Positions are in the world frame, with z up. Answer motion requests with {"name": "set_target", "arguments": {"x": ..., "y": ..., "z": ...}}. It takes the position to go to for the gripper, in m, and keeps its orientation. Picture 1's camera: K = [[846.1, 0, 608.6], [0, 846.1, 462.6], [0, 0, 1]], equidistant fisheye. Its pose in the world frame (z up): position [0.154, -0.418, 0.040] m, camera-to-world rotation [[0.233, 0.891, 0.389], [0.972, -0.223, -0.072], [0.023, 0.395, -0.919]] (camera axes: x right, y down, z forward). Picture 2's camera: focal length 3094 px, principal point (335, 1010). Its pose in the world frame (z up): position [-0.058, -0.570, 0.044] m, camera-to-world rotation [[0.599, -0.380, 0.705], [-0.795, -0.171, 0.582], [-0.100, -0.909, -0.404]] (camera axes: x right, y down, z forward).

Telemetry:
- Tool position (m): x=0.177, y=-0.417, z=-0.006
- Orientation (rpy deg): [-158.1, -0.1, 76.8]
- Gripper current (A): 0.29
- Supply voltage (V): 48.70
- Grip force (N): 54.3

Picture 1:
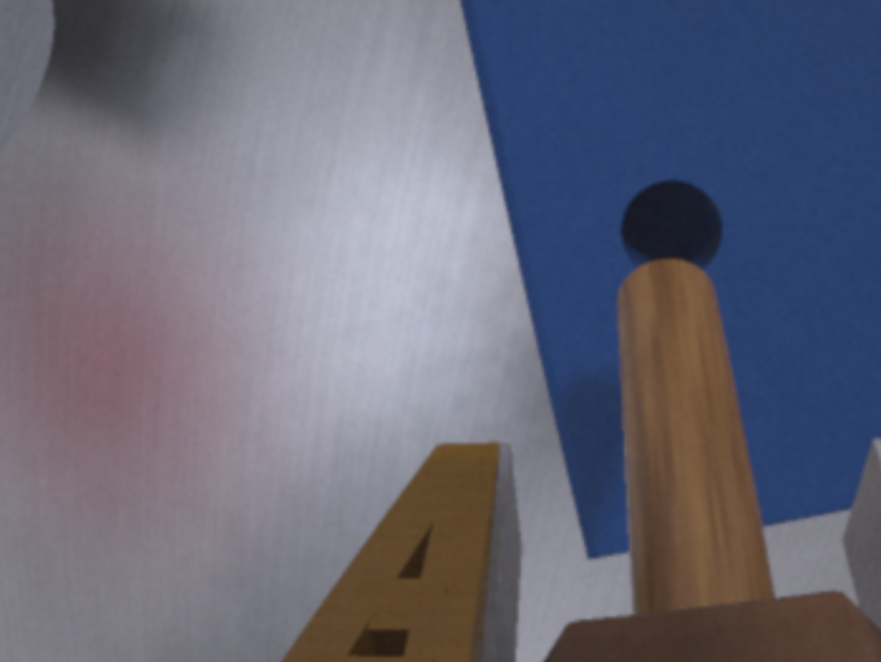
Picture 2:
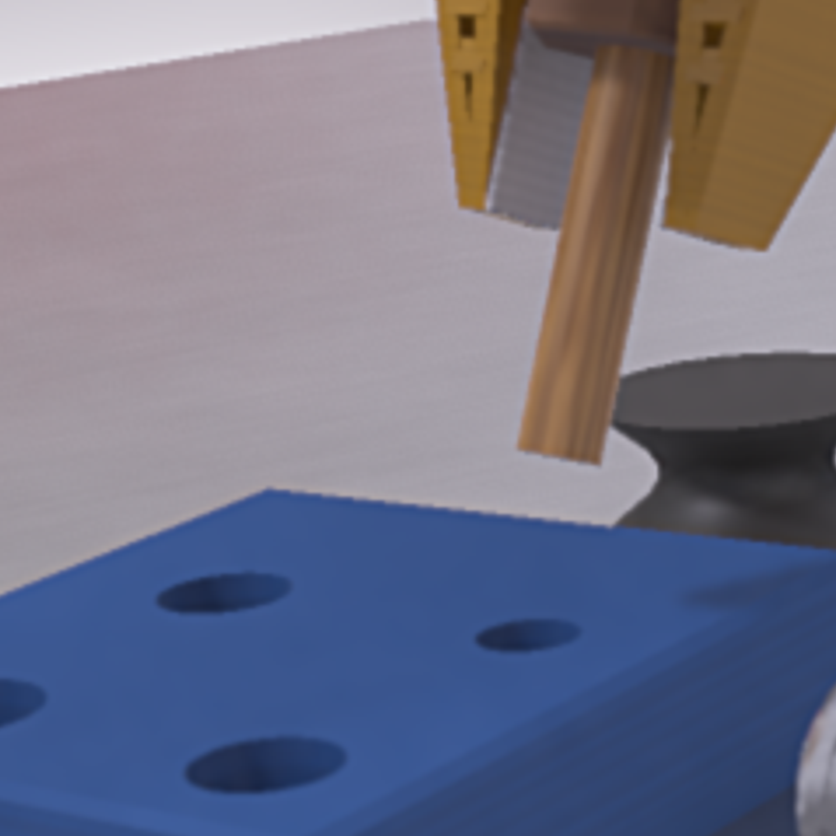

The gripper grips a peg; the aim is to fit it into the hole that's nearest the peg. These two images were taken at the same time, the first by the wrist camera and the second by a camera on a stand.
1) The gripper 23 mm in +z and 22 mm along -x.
{"name": "set_target", "arguments": {"x": 0.155, "y": -0.417, "z": 0.017}}

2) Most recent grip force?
54.3 N

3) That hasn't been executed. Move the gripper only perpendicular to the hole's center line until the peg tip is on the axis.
{"name": "set_target", "arguments": {"x": 0.174, "y": -0.414, "z": -0.006}}
